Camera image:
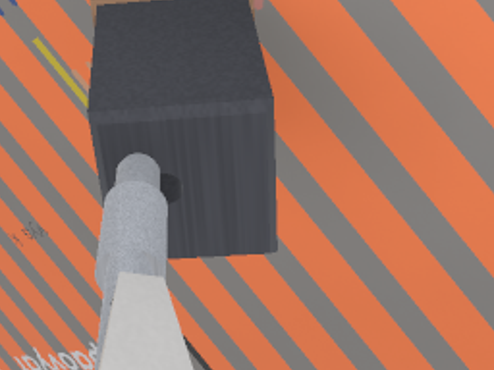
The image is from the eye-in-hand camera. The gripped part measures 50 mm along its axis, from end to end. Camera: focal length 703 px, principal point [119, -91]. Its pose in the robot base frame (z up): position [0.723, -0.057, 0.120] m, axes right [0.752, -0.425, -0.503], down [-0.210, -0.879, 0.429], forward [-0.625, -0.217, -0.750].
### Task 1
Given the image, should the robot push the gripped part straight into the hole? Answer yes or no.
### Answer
No. Swing the gripped part's tail end 3 degrees right and 7 degrees to the far side, pivoting on its leading end. Shift the gripped part 4 mm right and 6 mm to the far side. Then slide it straight in.
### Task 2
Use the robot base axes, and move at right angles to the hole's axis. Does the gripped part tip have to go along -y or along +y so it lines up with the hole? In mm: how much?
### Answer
7 mm -y
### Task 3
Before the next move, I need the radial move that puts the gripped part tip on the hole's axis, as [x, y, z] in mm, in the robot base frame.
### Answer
[0.3, -7.4, -1.7]
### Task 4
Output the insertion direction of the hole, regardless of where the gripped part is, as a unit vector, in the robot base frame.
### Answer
[-0.45, 0.18, -0.87]
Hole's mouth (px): [161, 189]
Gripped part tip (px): [138, 168]
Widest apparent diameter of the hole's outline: 44 px
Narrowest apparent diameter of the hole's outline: 32 px
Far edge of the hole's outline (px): [161, 204]
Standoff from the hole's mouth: 1 mm
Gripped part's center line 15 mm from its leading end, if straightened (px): [139, 241]
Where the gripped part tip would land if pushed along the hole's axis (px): [138, 163]
